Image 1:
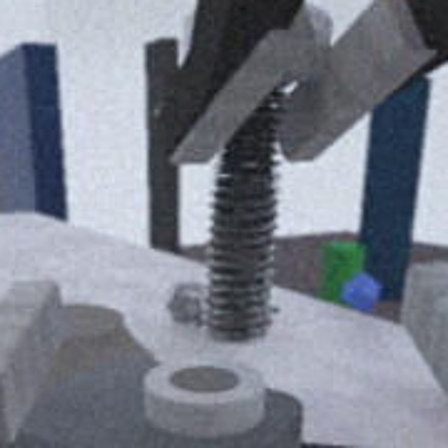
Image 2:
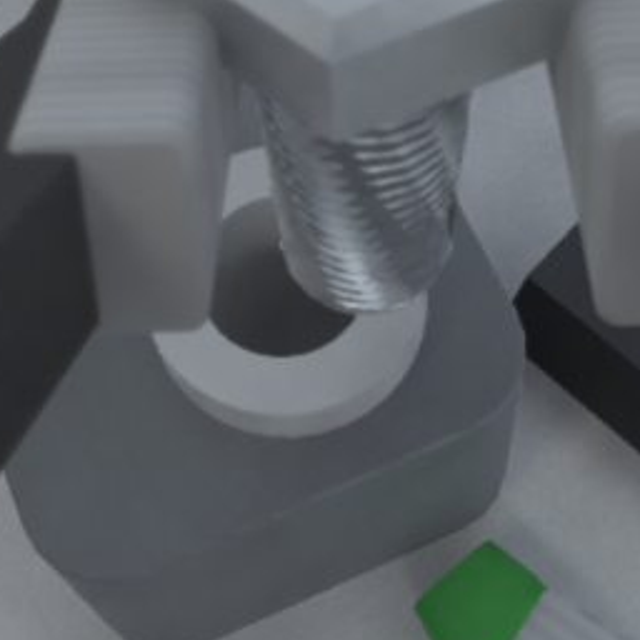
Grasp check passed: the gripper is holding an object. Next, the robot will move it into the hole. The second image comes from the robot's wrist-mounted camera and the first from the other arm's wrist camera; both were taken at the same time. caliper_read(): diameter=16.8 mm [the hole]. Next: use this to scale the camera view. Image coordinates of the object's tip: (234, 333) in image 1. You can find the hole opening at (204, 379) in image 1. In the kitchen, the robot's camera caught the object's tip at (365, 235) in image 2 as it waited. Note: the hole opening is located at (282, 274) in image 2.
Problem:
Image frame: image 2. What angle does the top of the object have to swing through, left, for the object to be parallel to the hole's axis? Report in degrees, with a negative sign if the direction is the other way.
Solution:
1
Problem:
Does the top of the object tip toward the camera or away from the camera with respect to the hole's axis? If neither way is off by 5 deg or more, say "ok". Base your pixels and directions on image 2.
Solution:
ok
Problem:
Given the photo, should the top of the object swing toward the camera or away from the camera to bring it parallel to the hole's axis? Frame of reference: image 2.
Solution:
away
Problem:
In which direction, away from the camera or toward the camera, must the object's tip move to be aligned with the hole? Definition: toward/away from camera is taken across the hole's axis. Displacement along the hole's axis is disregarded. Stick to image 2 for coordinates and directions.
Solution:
away
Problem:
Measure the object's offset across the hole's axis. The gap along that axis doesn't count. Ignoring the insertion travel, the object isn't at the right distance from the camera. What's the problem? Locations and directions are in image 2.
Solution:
It's too close to the camera.
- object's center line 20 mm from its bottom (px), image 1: (241, 248)
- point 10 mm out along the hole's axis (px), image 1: (204, 337)
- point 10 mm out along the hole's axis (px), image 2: (274, 234)
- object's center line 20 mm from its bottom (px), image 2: (364, 149)
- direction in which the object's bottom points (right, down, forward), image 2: [0.07, 0.44, 0.90]
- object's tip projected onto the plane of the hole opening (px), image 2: (368, 273)
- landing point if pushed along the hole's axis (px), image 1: (233, 372)
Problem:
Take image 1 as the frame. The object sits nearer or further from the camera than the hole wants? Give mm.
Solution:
Further, 4.8 mm.
